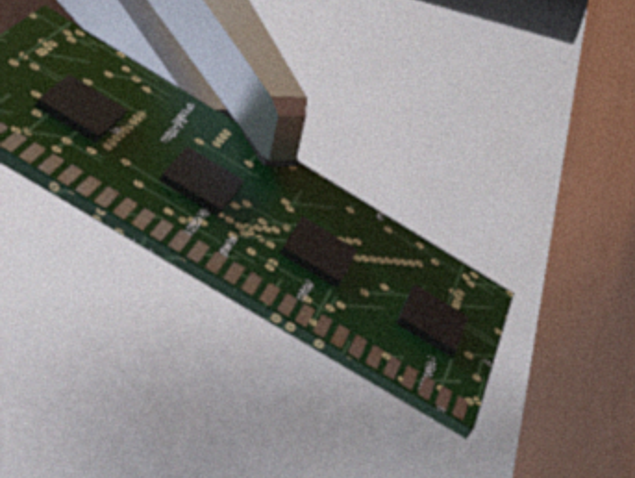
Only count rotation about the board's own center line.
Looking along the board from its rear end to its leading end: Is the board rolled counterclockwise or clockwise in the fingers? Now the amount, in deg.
counterclockwise, 16°
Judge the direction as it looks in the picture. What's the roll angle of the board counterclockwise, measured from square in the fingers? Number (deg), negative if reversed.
-16
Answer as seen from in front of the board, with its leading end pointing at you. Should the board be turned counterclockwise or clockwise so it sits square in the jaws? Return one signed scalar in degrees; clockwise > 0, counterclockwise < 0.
-16
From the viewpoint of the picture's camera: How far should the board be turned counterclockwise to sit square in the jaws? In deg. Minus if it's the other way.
16
